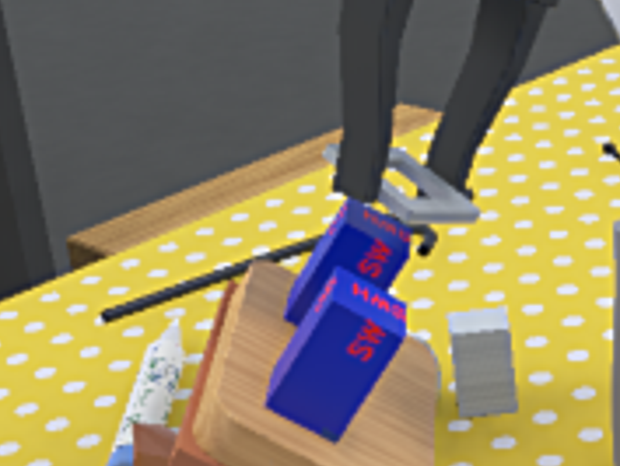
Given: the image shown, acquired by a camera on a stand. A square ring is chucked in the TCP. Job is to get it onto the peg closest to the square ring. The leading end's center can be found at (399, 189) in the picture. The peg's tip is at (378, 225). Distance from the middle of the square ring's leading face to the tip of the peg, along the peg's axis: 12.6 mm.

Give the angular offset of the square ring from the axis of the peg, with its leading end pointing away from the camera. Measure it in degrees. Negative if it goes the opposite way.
-1
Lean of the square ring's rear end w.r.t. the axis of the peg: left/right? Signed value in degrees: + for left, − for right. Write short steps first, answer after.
Leading end at (399, 189)
10 mm back along its center line: (413, 163)
If it were straight, that would be at (415, 165)
The difference has a component of 2.4 px left
At about 3.08 px/mm, that's 2.4 / 3.08 = 0.8 mm
Its rear end leans asin(0.8 / 10) = 5° that way, so its leading end points right
Answer: 5
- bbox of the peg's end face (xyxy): [344, 194, 411, 257]
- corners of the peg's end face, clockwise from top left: (348, 194), (411, 228), (410, 257), (344, 221)
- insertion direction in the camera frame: [-0.52, 0.81, 0.29]
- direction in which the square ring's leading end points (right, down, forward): [-0.45, 0.85, 0.27]
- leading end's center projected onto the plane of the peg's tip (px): (380, 220)
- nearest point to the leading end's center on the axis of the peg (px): (398, 194)
